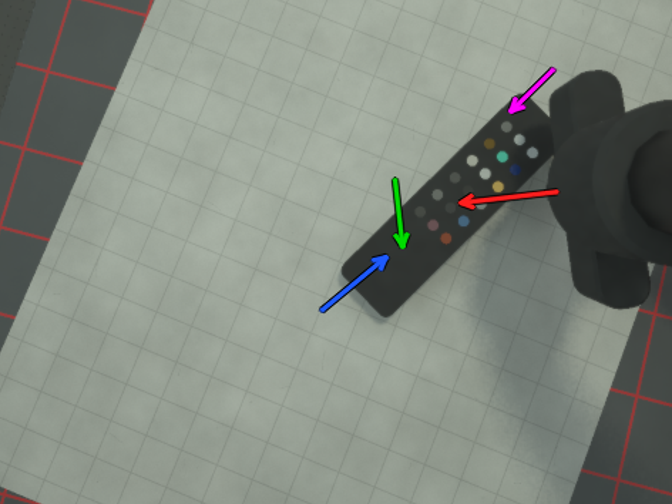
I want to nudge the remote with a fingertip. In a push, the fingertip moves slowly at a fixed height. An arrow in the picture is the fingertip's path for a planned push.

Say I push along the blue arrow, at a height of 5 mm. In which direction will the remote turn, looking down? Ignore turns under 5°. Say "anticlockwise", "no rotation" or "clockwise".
no rotation
